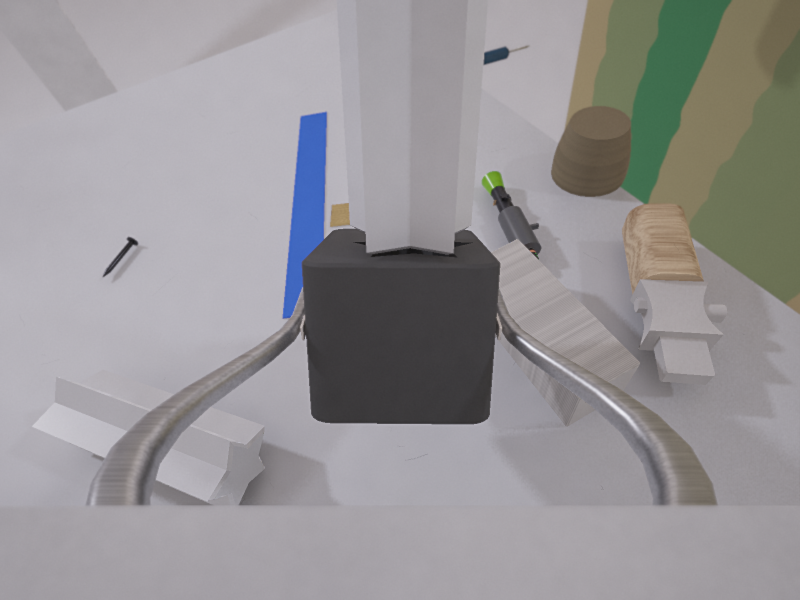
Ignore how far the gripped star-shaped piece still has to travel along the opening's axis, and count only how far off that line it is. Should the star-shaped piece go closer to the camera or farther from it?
Farther
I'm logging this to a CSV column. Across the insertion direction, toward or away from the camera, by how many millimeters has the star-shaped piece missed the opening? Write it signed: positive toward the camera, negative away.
4.7
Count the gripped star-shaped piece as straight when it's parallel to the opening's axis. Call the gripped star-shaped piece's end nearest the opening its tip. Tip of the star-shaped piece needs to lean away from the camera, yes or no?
No
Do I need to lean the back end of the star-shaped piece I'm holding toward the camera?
No.
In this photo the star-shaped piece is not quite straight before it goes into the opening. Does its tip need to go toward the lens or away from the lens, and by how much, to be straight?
Toward the lens, 11°
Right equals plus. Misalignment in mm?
-0.9 mm
